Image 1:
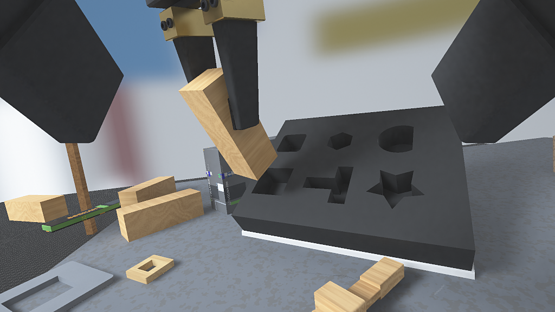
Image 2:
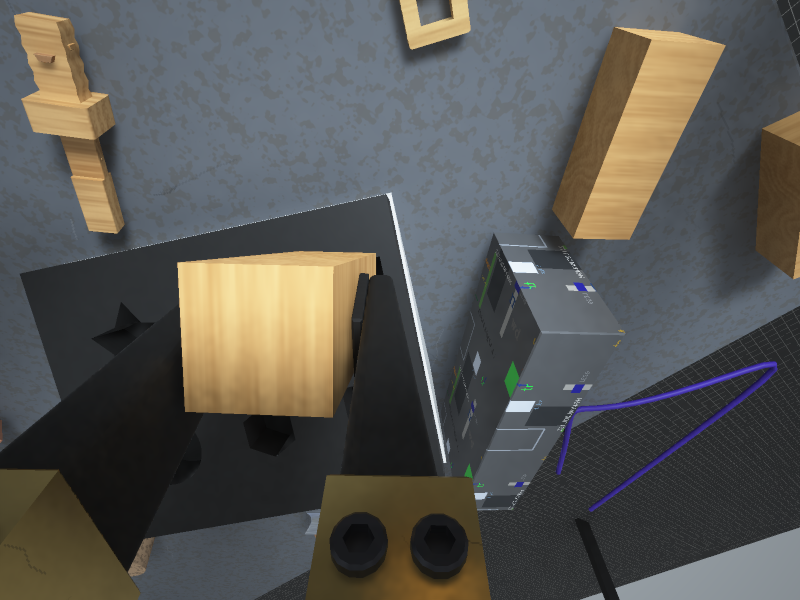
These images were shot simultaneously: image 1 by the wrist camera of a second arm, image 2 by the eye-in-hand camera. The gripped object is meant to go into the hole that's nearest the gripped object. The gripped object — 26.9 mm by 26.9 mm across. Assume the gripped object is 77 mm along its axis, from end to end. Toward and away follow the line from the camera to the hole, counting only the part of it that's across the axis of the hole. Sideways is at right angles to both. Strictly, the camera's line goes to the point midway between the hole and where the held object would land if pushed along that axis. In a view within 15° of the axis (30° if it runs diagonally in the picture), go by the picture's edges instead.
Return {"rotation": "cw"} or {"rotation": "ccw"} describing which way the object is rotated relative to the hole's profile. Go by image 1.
{"rotation": "cw"}
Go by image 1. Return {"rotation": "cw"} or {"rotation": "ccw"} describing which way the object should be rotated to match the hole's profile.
{"rotation": "ccw"}
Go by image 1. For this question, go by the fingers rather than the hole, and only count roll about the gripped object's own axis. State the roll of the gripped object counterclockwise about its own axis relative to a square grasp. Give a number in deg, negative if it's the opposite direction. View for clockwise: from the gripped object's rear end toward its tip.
0
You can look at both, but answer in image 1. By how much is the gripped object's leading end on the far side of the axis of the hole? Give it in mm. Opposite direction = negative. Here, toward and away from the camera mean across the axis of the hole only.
-4.6
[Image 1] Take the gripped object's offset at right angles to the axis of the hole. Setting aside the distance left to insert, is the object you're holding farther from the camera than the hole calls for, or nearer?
Nearer
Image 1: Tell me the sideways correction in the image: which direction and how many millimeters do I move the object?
Right, 5.5 mm
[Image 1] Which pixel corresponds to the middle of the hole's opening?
(272, 180)
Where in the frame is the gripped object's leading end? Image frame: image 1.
(255, 164)
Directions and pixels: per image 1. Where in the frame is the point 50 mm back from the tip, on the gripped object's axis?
(225, 113)
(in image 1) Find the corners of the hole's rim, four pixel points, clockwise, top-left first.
(265, 167), (293, 168), (281, 195), (251, 193)
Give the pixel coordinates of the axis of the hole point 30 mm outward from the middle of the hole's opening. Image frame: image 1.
(258, 156)
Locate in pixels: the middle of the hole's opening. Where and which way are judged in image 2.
(351, 299)
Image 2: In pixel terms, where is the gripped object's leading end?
(337, 290)
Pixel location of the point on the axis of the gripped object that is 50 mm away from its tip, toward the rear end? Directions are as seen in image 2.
(299, 314)
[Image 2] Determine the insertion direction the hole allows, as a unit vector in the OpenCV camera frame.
[0.04, -0.14, 0.99]
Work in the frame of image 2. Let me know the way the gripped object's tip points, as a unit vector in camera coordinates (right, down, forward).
[0.04, -0.14, 0.99]
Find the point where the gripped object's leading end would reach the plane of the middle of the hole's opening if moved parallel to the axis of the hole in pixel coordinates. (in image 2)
(349, 282)
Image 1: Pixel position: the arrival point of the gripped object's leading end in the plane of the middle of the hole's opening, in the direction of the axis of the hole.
(268, 186)
